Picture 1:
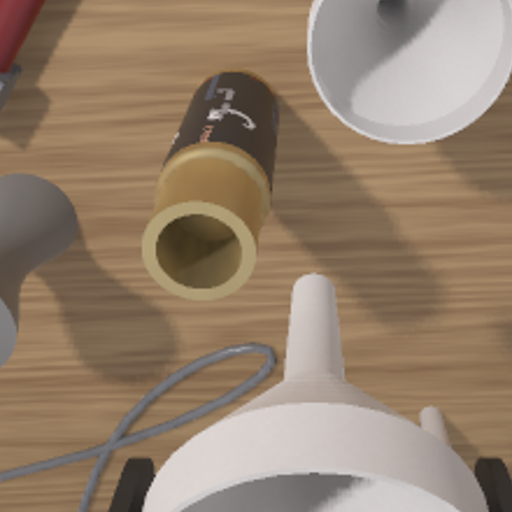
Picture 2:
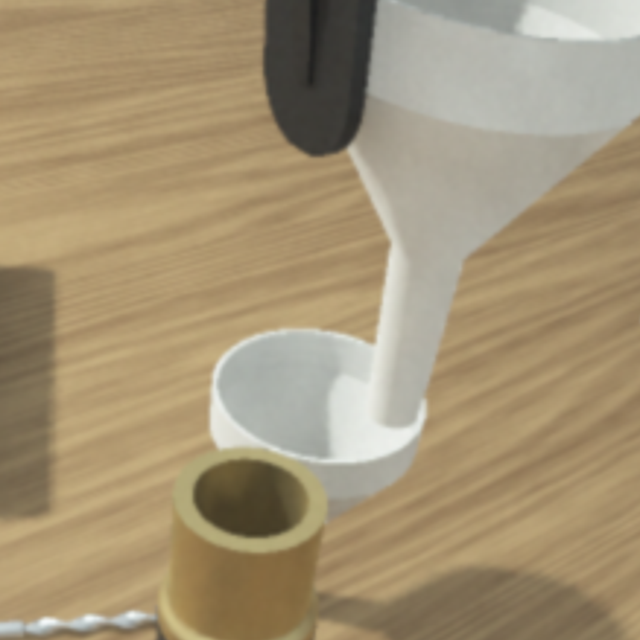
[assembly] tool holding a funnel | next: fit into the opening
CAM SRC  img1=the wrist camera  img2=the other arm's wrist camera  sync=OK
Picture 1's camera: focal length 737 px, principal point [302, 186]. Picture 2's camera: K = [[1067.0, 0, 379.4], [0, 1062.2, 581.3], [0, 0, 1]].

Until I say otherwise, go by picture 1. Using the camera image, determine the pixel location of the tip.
[313, 291]
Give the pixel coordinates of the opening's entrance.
[198, 252]
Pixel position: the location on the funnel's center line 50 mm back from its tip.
[314, 488]
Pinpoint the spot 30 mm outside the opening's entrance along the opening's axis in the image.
[176, 338]
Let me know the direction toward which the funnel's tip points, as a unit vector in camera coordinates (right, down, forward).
[0.01, -0.43, 0.90]
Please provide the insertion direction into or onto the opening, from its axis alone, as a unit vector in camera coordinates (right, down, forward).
[0.01, -0.43, 0.90]
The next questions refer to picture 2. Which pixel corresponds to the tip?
[392, 412]
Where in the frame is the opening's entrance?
[251, 497]
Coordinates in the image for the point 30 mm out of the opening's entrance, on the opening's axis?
[269, 341]
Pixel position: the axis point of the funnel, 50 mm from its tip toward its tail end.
[459, 111]
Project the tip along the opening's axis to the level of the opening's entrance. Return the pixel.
[380, 461]
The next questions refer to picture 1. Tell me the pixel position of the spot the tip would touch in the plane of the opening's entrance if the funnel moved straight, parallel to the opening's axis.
[313, 264]
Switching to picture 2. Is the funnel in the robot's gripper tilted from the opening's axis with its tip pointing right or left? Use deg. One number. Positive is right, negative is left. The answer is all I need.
0.2
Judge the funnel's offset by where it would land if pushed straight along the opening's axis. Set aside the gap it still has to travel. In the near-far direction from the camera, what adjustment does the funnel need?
Move it nearer the camera.
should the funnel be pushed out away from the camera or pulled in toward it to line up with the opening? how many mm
pulled in toward the camera, 14.7 mm
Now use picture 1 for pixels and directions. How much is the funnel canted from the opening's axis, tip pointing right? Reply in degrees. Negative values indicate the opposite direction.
0.3
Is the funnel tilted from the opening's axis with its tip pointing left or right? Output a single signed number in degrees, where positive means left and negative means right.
-0.3
